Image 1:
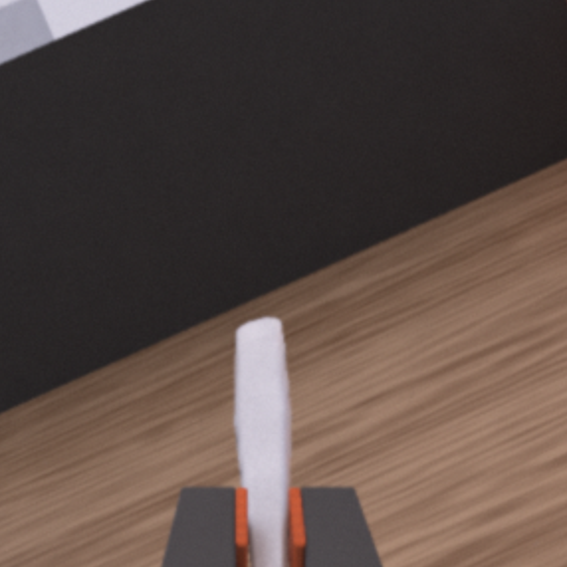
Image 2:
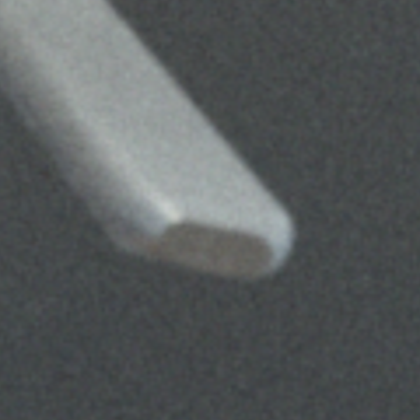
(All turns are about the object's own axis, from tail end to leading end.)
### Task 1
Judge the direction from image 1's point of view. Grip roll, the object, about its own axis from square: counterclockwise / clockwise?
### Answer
counterclockwise
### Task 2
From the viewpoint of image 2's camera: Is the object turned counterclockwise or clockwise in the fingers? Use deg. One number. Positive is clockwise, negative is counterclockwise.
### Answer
+16
